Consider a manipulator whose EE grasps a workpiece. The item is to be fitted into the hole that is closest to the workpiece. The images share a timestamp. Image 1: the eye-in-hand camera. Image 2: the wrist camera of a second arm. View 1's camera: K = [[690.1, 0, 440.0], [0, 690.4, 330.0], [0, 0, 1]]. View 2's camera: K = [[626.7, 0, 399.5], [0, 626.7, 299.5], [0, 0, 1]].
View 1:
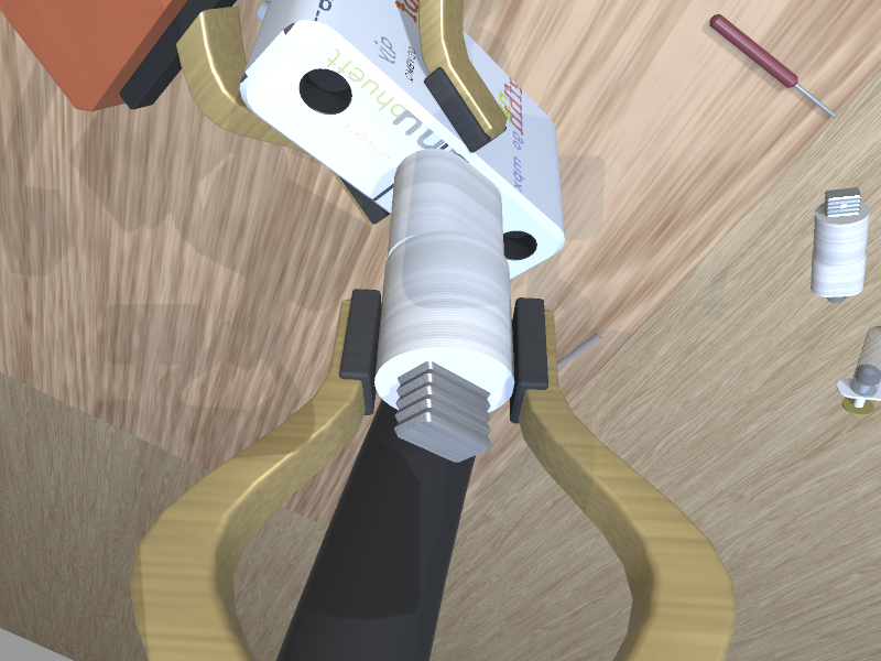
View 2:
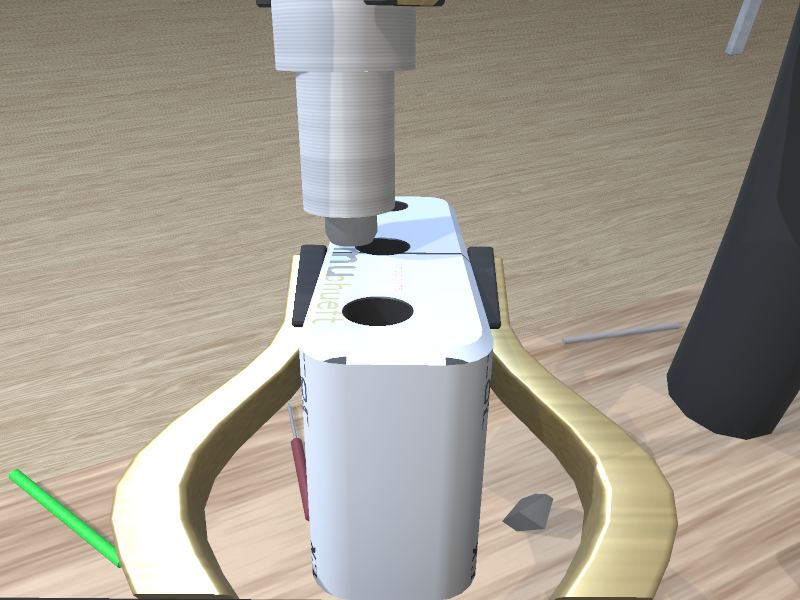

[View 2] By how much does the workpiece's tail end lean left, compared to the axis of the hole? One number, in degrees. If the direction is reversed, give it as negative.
1
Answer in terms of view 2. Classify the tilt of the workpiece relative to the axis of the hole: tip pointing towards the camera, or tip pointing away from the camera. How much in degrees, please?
towards, 1 degree
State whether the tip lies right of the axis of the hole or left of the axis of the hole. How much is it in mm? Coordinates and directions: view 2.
left, 6 mm
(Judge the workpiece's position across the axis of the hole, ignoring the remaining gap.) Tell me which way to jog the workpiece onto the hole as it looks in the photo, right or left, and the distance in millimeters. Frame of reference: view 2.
Right, 6 millimeters
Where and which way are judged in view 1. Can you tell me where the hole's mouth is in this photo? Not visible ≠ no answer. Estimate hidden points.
[430, 177]
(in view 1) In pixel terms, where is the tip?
[449, 166]
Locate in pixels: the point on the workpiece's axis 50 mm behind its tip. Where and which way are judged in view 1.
[445, 346]
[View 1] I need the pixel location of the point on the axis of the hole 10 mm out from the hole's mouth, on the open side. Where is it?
[428, 207]
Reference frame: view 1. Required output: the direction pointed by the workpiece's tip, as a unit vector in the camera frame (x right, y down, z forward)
[0.02, -0.81, 0.59]
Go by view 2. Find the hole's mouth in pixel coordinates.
[382, 246]
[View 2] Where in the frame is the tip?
[351, 240]
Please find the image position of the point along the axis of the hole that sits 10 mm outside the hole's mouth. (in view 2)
[382, 197]
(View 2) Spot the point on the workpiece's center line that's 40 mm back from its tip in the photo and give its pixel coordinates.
[344, 22]
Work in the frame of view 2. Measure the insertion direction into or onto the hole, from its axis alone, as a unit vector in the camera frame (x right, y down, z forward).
[-0.01, 0.92, 0.40]
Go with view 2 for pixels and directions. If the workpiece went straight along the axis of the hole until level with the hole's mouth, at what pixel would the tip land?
[351, 245]
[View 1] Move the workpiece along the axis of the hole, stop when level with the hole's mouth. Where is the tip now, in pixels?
[449, 163]
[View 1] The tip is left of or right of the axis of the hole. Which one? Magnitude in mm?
right, 4 mm
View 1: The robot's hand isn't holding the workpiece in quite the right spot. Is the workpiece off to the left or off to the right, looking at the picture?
It's off to the right.
